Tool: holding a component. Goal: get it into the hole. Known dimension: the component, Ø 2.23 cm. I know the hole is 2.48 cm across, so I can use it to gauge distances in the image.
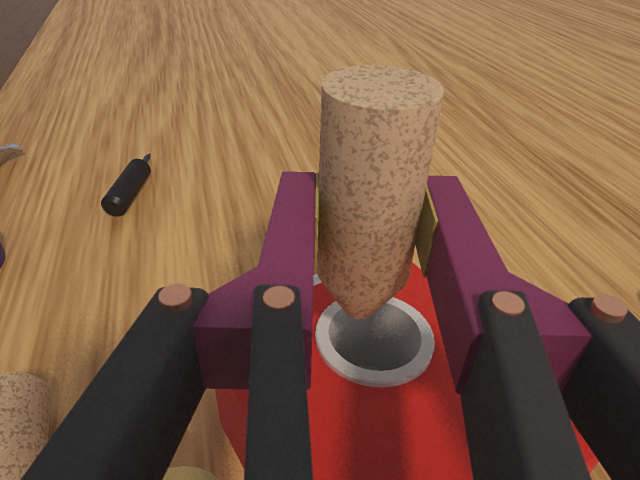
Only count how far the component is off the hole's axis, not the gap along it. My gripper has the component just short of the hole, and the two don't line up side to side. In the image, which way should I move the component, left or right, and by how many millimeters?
Right, 5.1 mm
